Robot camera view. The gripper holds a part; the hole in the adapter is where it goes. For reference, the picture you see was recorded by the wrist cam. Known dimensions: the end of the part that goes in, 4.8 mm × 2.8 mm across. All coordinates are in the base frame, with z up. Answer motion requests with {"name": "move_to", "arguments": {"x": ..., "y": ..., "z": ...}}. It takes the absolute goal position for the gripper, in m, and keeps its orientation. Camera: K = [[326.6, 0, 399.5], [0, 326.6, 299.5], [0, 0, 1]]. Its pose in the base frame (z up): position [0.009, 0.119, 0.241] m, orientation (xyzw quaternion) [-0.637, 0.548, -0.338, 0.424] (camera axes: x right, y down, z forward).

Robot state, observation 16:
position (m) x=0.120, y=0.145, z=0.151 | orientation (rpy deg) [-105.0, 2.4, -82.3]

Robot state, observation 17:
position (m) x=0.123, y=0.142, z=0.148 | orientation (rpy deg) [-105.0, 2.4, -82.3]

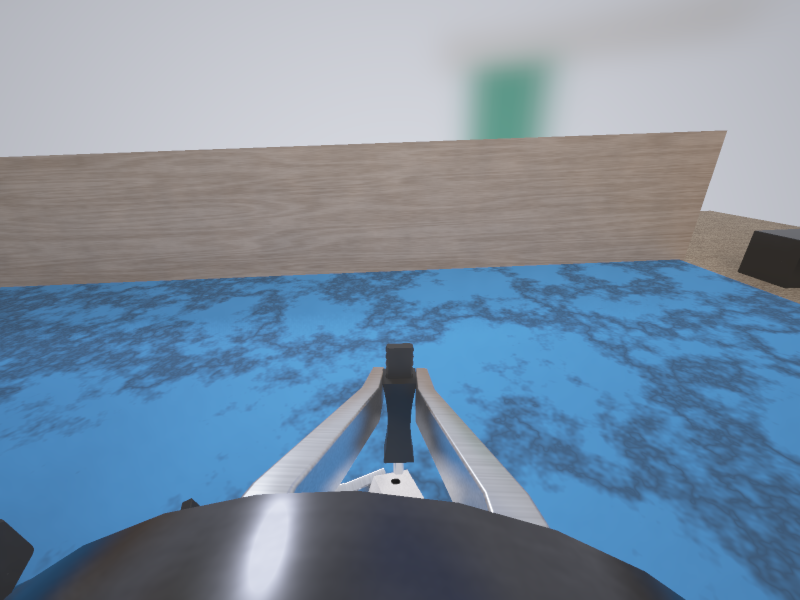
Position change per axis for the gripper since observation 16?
x=0.003, y=-0.003, z=-0.003

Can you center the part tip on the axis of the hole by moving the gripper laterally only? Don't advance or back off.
{"name": "move_to", "arguments": {"x": 0.127, "y": 0.141, "z": 0.147}}

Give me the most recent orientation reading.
[-105.0, 2.4, -82.3]
